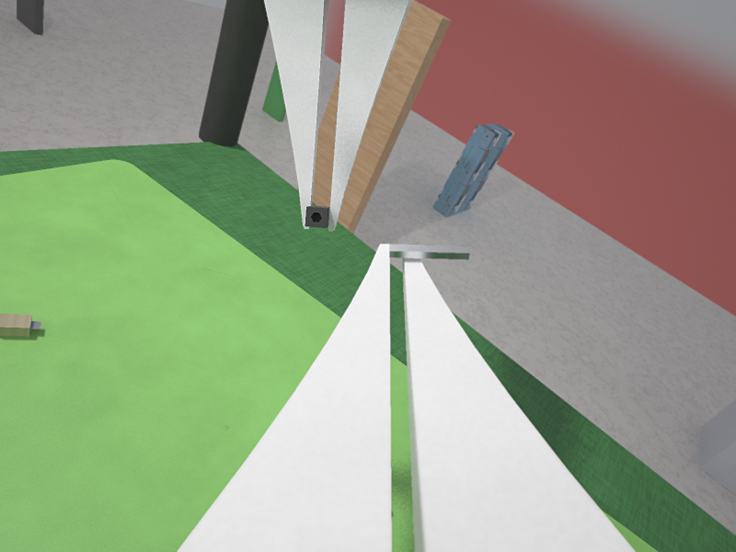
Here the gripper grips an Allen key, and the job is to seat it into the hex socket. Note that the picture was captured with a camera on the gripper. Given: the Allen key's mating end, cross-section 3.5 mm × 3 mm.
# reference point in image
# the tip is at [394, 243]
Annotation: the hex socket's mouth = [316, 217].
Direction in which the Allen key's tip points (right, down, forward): [0.04, -0.10, 0.99]
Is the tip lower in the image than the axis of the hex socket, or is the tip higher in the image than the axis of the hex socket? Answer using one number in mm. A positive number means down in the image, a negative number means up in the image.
7.8
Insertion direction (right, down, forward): [-0.02, -0.16, 0.99]
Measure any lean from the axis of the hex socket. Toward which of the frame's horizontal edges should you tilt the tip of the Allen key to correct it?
Toward the top edge
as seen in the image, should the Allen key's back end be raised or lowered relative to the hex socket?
it should be lowered.
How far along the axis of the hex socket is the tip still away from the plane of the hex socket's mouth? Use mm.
Can't tell exactly when looking along the axis: roughly 6 to 23 mm. A side view would help.
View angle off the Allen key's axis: 2°
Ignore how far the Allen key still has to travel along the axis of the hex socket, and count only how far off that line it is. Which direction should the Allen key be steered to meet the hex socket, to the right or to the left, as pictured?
It should be steered to the left.
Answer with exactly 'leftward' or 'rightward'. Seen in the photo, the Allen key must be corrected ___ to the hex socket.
leftward
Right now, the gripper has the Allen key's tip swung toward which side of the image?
Right
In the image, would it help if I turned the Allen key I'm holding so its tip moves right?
No
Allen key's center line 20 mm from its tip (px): [395, 246]
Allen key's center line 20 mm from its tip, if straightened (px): [399, 250]
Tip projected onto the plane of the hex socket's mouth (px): [392, 240]
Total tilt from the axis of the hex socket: 5°
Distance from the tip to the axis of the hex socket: 26.4 mm
